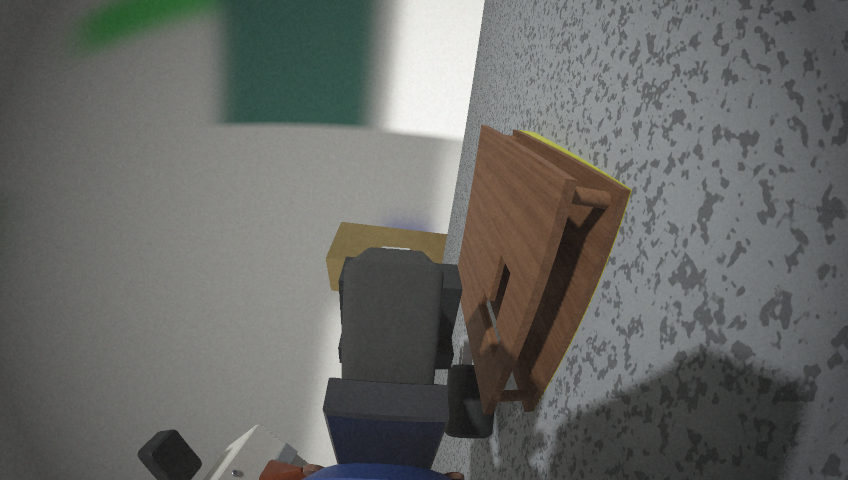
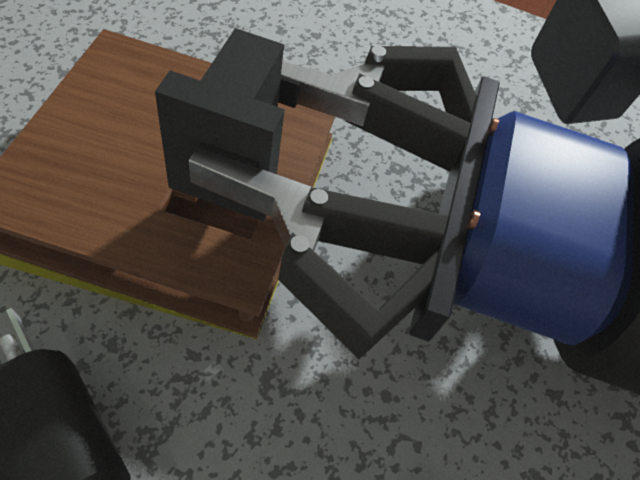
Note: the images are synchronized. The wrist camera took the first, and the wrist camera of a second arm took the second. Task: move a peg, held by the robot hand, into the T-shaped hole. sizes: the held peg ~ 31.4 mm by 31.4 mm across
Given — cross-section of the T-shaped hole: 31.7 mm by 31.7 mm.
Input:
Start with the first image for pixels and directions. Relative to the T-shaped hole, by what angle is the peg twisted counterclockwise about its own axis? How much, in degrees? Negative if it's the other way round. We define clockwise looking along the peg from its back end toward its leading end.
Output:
-1.8
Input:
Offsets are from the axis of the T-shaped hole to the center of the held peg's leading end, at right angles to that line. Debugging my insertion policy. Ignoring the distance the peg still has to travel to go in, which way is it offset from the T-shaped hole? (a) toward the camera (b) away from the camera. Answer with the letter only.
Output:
a
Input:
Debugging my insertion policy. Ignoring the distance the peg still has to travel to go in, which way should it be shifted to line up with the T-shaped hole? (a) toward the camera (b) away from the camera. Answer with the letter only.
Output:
b
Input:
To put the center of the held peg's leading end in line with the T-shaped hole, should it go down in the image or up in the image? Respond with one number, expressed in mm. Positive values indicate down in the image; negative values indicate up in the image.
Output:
-5
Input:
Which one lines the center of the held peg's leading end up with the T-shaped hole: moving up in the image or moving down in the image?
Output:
up
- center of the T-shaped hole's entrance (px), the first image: [494, 297]
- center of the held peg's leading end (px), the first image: [452, 310]
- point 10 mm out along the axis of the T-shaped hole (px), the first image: [469, 296]
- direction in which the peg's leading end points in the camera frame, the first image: [0.99, 0.08, 0.08]
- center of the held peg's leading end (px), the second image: [235, 167]
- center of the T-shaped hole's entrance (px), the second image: [223, 187]
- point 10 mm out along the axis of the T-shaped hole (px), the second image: [223, 169]
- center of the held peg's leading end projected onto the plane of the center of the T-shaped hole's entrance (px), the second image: [235, 198]
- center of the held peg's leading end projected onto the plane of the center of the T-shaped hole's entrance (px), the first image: [495, 311]
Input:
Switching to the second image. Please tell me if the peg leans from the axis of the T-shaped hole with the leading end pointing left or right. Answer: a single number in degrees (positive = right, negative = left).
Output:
0.0
